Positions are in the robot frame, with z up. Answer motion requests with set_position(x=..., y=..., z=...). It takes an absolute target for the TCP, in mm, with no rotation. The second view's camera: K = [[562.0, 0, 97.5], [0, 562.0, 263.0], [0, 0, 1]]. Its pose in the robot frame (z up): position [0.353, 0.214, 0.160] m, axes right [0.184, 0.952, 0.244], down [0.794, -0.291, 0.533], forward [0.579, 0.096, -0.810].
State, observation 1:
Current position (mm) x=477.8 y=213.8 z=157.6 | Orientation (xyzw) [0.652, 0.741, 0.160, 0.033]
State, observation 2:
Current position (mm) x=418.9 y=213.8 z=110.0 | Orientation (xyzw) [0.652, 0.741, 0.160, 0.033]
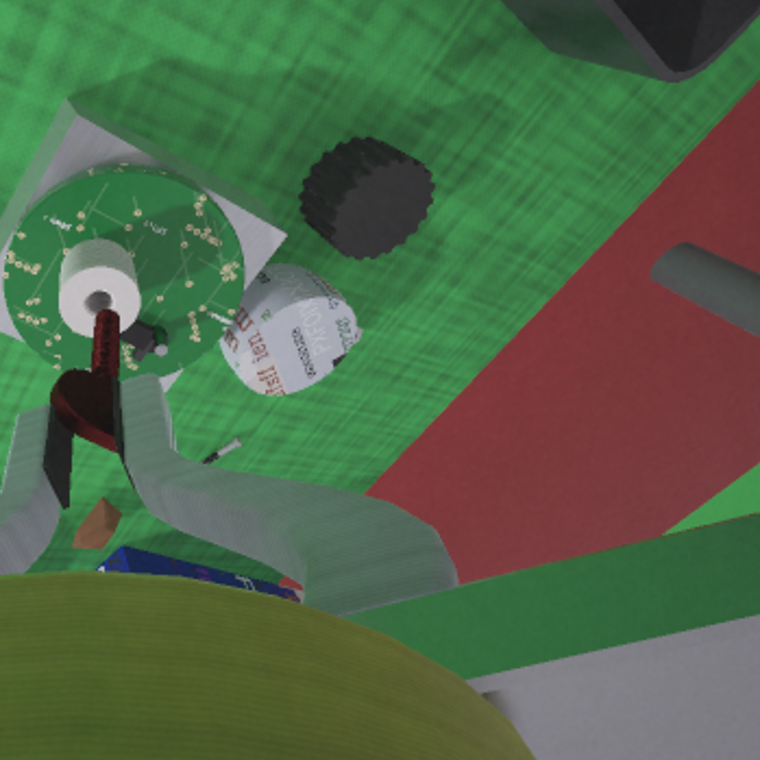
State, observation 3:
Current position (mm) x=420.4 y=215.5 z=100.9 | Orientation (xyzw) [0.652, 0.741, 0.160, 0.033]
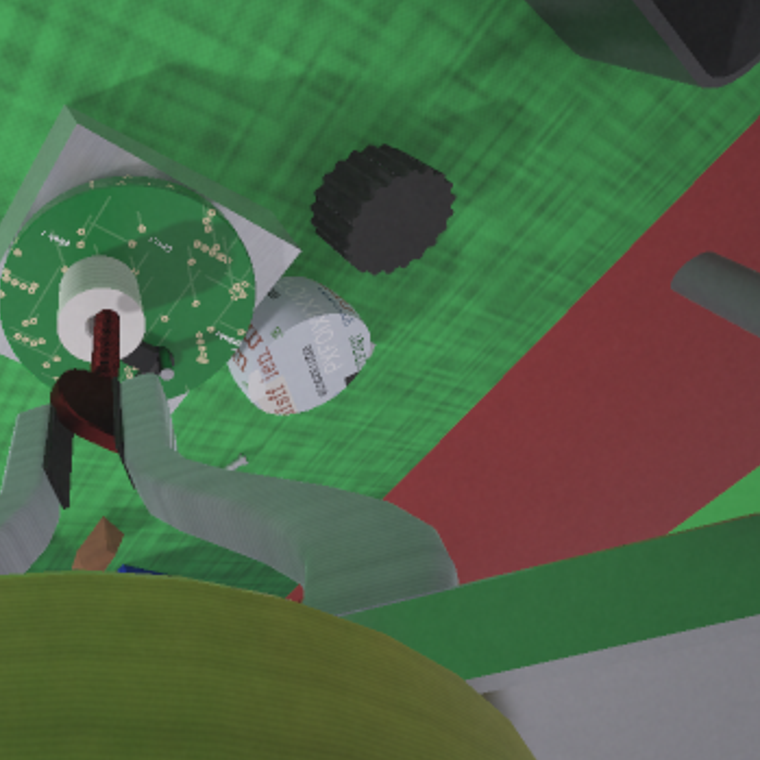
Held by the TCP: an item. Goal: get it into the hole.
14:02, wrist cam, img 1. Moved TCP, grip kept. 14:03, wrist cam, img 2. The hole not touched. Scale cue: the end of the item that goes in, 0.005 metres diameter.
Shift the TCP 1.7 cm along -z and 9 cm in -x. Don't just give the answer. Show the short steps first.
Now at x=420.4 y=215.5 z=100.9
Move by x=-90.0 y=0.0 z=-17.0
x: 420.4 - 90.0 = 330.4
y: 215.5 + 0.0 = 215.5
z: 100.9 - 17.0 = 83.9
Final answer: set_position(x=330.4, y=215.5, z=83.9)

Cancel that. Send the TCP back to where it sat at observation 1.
set_position(x=477.8, y=213.8, z=157.6)
